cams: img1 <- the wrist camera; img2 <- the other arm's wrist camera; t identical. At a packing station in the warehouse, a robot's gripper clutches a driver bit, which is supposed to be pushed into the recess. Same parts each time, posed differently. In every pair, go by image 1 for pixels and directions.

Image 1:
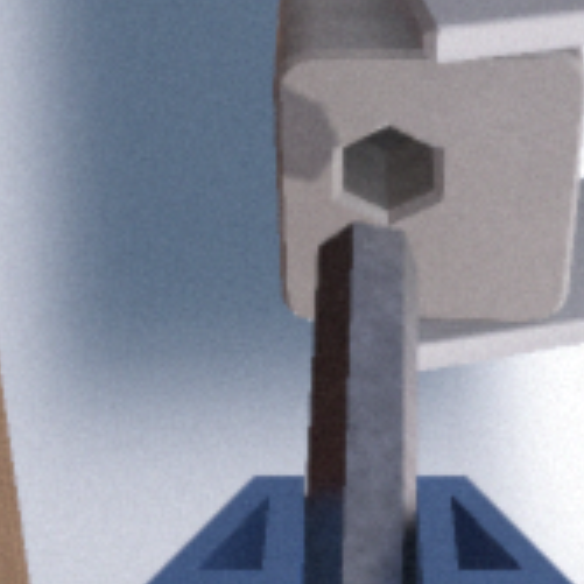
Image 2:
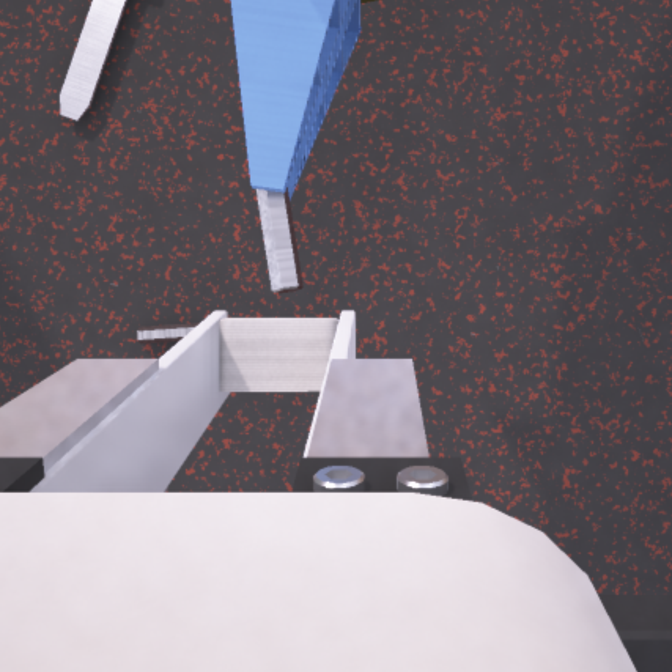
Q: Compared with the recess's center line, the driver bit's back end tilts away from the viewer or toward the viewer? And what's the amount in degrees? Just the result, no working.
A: 9 degrees away

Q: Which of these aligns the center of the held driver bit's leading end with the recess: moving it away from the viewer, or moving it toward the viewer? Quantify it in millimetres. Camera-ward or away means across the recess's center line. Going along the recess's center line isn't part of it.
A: 1.6 mm toward
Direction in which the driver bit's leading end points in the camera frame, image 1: [0.02, -0.77, 0.64]

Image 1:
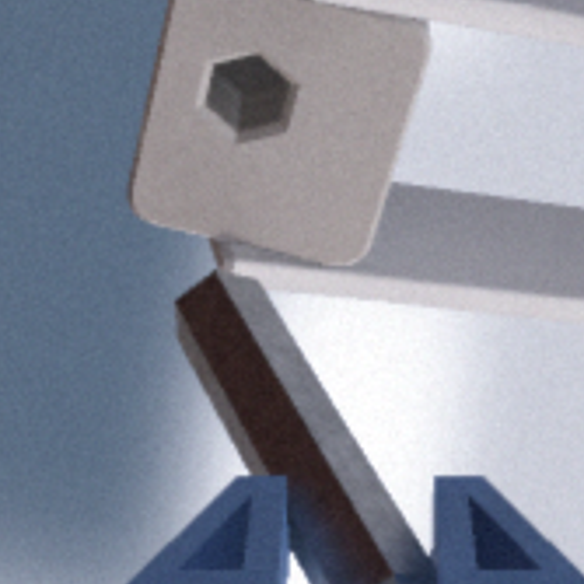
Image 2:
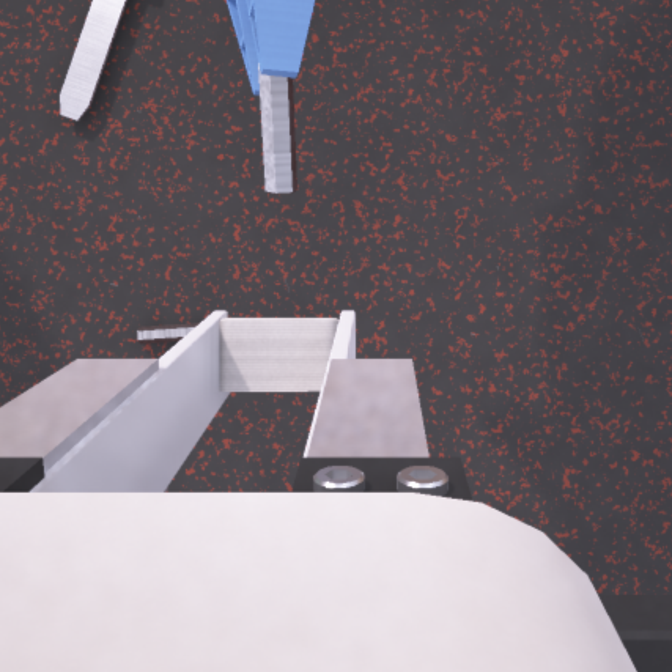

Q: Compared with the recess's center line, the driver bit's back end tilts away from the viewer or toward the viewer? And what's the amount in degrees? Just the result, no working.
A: 3 degrees away

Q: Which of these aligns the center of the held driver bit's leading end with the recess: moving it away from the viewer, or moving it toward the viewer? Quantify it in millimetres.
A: 2.9 mm toward
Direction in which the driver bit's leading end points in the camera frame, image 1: [-0.39, -0.59, 0.70]

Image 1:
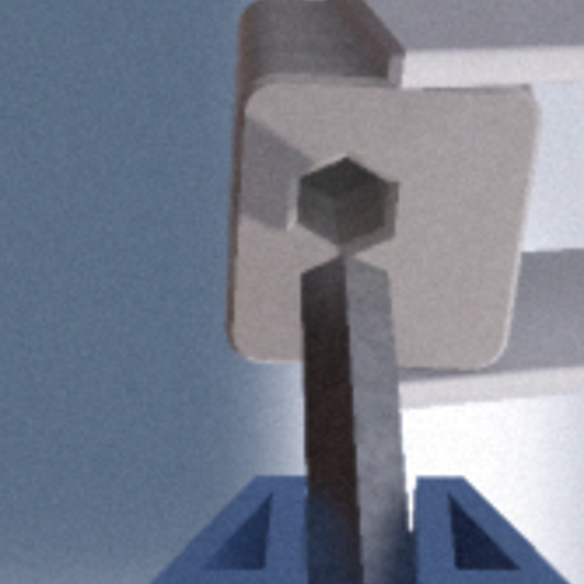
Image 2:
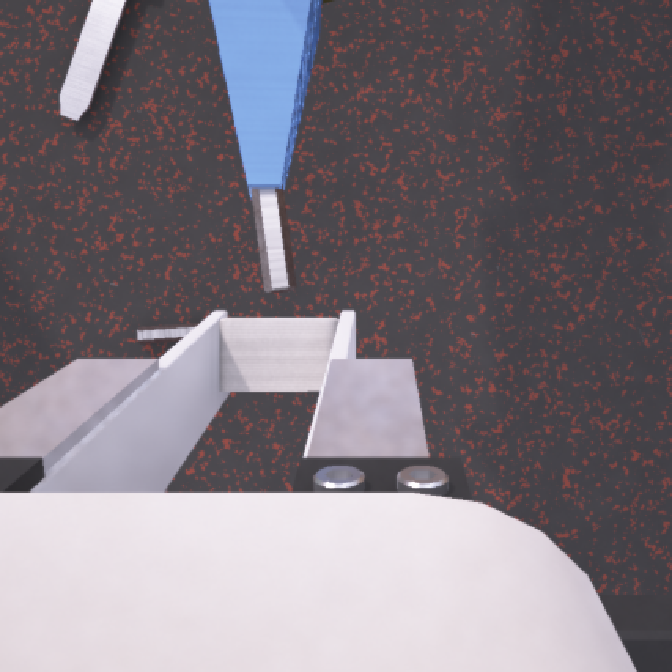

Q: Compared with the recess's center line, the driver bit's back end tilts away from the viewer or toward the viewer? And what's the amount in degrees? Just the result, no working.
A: 7 degrees away

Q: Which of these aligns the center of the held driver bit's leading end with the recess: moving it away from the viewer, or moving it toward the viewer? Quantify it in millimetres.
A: 3.1 mm toward
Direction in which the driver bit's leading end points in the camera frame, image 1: [-0.04, -0.65, 0.76]

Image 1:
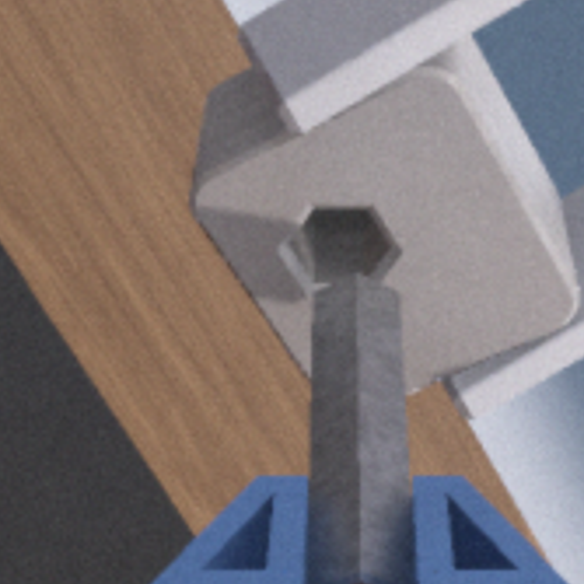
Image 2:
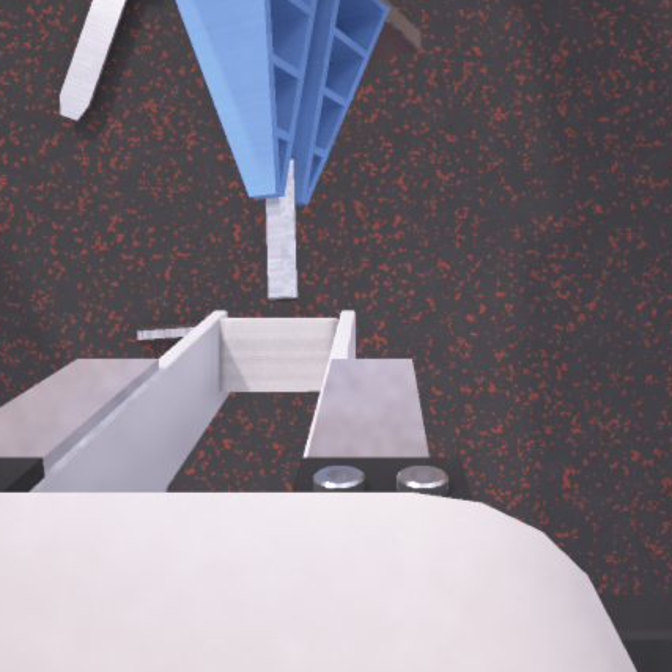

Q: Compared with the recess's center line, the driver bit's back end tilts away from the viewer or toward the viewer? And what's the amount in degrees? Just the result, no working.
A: 1 degree away

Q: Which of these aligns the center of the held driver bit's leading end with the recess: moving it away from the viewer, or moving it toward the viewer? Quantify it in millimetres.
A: 2.2 mm toward
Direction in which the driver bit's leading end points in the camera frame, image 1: [-0.01, -0.58, 0.81]

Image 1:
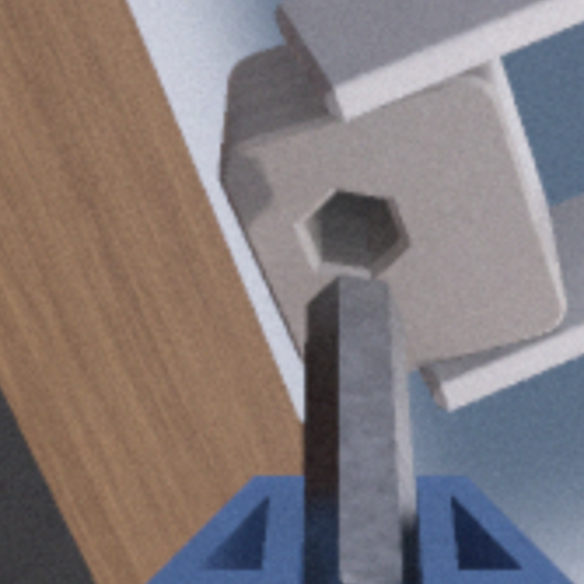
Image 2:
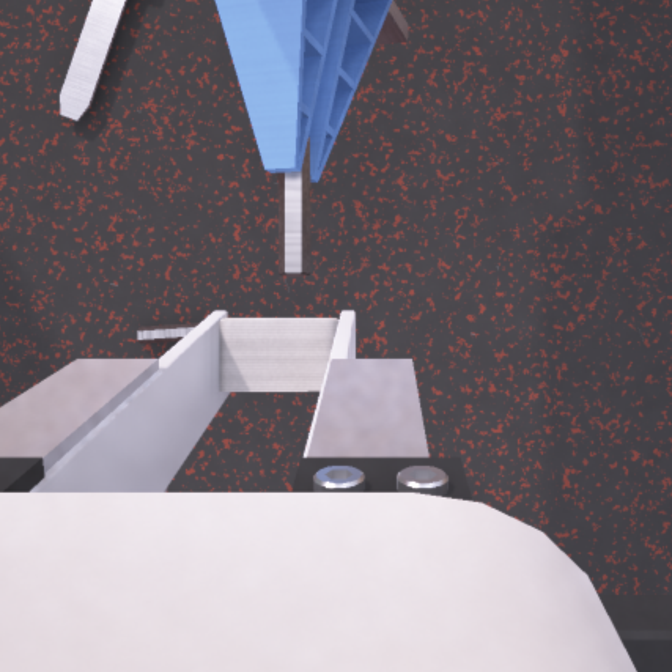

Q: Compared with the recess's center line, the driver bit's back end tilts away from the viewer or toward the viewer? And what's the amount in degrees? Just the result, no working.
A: 0 degrees

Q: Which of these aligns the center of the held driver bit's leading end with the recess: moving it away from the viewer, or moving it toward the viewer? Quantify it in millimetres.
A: 0.1 mm away
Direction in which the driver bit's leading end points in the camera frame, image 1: [-0.01, -0.58, 0.81]

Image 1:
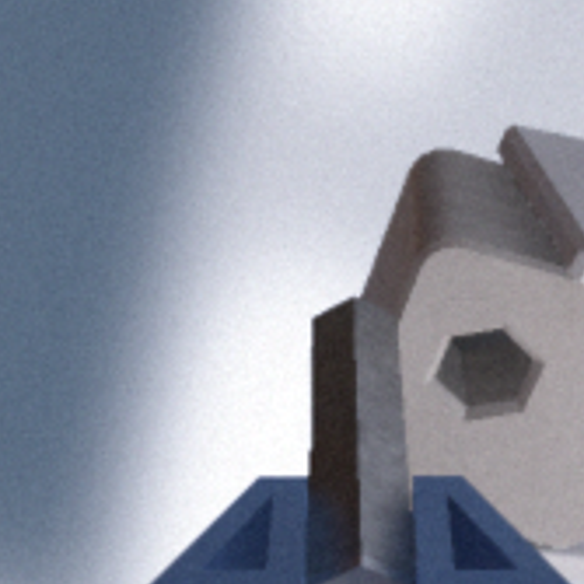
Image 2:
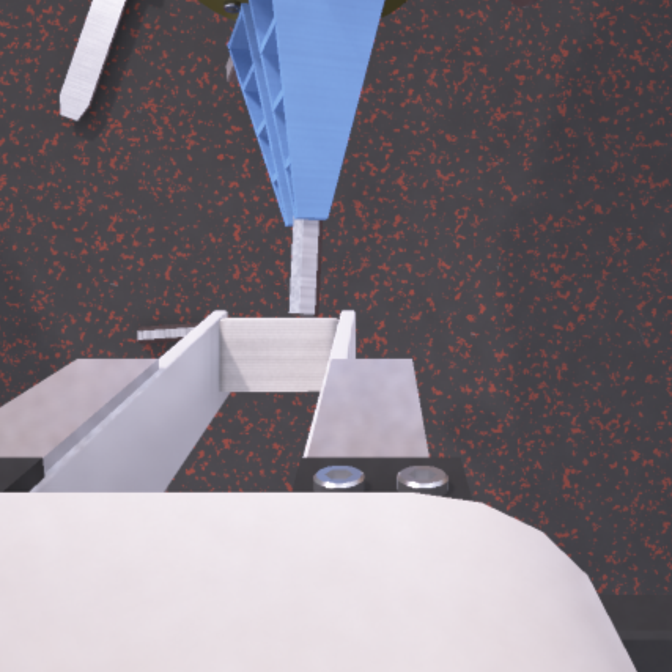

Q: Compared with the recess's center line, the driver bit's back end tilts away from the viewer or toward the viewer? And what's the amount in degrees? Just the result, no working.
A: 3 degrees toward

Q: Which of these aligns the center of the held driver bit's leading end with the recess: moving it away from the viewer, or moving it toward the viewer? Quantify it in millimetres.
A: 5.7 mm away
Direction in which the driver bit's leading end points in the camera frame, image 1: [-0.02, -0.50, 0.87]
